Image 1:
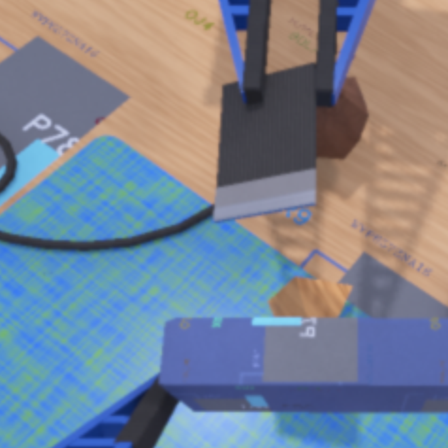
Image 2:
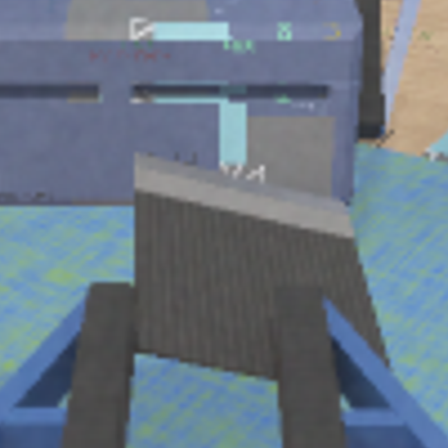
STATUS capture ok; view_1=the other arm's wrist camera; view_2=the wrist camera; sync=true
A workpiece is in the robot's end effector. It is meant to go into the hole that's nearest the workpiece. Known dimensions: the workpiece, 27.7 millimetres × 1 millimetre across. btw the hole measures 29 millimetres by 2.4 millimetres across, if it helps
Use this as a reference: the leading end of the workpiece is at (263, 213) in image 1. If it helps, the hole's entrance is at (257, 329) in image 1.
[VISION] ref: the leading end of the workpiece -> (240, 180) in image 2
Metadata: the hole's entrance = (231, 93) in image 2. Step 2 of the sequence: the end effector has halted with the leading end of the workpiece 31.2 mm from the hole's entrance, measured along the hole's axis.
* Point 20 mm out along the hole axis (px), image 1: (261, 253)
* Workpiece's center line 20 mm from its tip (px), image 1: (265, 147)
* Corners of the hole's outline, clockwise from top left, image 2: (132, 85), (331, 86), (330, 101), (132, 101)
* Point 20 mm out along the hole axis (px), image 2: (237, 146)
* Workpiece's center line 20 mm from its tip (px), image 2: (251, 258)
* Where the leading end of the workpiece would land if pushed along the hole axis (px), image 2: (231, 93)
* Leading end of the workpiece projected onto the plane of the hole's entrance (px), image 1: (257, 329)
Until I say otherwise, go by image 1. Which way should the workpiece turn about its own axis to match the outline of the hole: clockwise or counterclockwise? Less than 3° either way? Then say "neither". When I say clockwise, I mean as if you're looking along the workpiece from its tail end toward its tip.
Counterclockwise
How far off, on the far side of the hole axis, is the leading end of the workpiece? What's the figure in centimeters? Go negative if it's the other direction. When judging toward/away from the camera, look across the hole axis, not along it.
0.0
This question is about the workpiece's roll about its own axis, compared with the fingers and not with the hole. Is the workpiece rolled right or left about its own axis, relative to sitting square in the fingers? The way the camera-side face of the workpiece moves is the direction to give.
Left
